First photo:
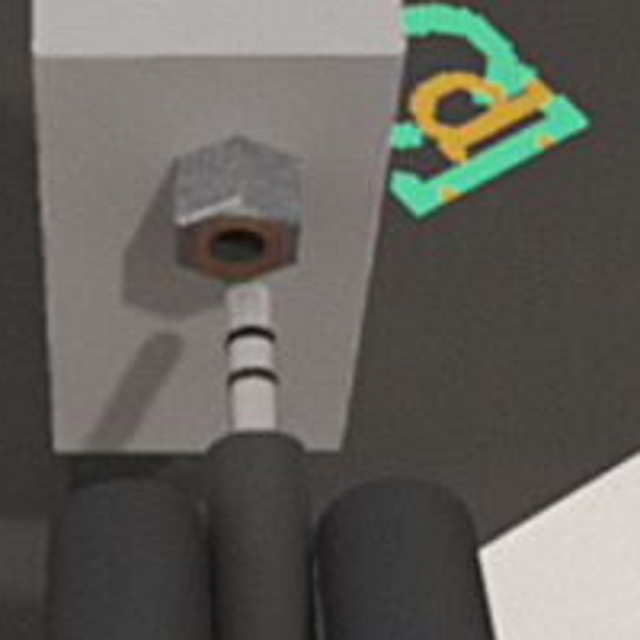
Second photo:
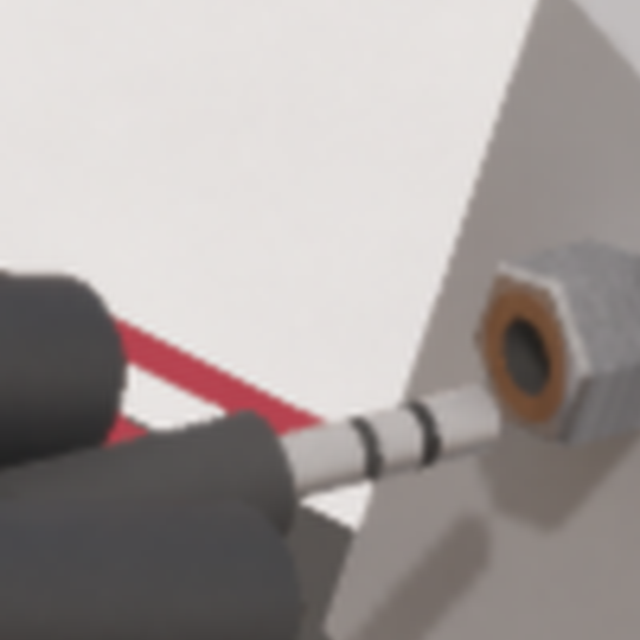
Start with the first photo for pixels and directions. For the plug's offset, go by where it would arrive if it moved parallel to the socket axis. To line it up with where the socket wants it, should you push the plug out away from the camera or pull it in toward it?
Pull in

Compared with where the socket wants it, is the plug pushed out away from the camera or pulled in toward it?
Pushed out

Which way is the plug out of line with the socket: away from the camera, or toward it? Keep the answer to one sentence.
It is out of line away from the camera.

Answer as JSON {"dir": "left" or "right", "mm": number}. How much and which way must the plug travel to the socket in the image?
{"dir": "left", "mm": 1}

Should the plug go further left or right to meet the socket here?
left

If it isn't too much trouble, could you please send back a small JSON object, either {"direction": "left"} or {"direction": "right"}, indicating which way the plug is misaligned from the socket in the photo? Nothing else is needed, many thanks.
{"direction": "right"}
